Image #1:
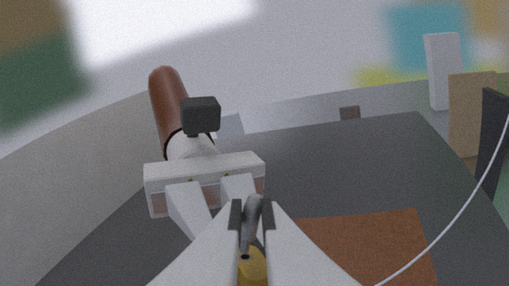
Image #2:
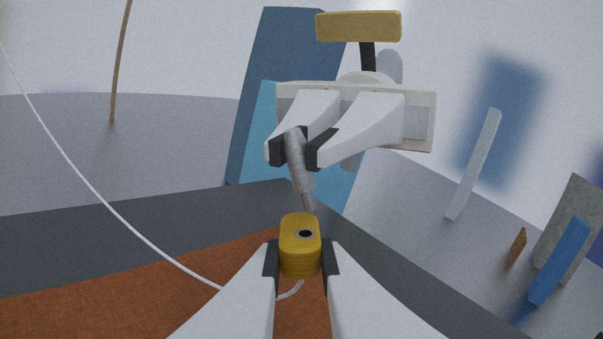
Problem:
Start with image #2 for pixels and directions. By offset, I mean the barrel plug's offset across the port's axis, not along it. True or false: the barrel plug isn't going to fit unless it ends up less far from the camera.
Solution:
True

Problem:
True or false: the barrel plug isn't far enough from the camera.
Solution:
False

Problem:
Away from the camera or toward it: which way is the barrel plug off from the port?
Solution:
away

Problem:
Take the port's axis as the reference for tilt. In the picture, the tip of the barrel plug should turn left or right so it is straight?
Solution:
left

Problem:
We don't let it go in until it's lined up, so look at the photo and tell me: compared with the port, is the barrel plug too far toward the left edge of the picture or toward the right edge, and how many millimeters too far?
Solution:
Toward the right edge, 2.4 mm

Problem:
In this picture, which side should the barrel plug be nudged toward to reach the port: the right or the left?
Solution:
It should be nudged toward the left.

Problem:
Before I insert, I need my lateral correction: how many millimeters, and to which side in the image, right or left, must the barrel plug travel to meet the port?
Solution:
2.4 mm, left
